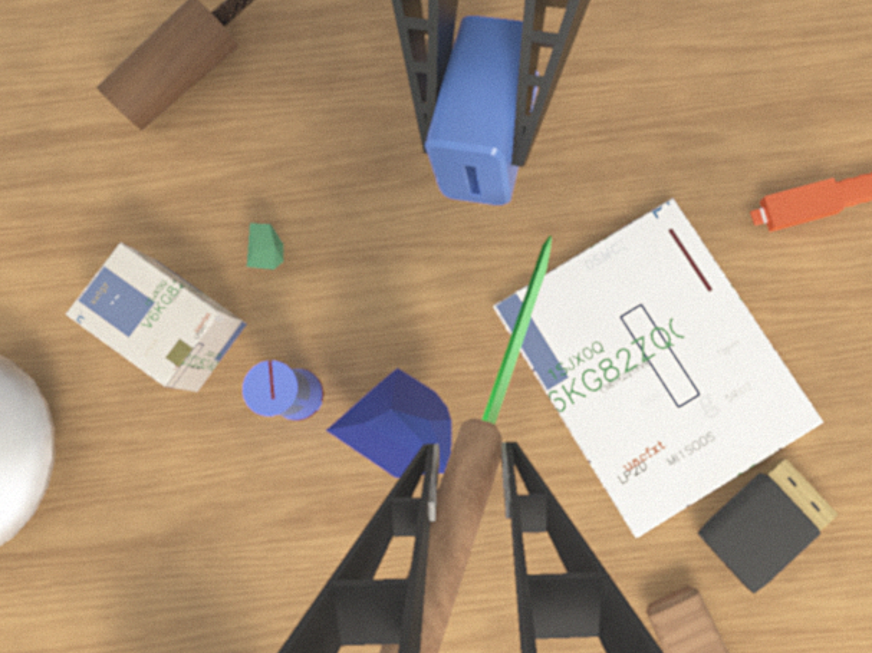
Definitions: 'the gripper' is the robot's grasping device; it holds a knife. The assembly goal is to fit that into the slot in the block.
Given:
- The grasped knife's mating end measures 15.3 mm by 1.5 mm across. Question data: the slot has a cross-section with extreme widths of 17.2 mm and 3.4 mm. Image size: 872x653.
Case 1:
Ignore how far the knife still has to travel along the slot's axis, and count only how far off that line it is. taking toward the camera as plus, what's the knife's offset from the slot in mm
+4.8 mm
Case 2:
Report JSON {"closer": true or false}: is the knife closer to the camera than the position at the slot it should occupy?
{"closer": true}
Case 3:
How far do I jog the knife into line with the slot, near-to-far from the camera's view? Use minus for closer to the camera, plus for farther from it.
+4.8 mm
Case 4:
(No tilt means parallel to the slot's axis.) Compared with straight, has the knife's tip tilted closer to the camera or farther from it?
Farther from the camera.
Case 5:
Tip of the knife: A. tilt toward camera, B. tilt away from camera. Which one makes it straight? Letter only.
A
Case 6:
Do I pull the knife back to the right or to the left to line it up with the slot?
left
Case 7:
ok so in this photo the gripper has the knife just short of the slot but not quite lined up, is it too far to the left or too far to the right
too far to the right
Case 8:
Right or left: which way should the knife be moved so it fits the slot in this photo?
left
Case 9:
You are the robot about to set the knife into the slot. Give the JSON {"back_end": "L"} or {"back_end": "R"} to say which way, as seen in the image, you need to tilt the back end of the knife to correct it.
{"back_end": "R"}
